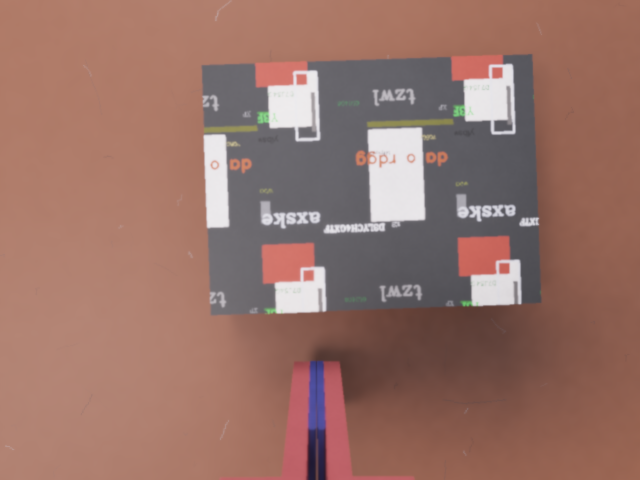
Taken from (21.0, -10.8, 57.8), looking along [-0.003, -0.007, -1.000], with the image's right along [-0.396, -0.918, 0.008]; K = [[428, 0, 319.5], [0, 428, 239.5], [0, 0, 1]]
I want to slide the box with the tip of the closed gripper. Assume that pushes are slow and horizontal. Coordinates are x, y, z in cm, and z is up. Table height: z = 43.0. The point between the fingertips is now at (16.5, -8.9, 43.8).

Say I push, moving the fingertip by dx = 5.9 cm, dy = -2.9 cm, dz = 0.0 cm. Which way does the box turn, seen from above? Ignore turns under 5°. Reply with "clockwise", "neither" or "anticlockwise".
clockwise

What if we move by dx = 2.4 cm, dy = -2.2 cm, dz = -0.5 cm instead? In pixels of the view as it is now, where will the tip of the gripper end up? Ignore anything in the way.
(347, 292)

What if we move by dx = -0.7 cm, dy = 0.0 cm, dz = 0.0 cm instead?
(325, 408)

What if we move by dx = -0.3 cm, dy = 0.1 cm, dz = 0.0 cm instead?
(317, 398)

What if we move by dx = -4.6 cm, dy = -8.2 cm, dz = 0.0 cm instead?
(601, 418)
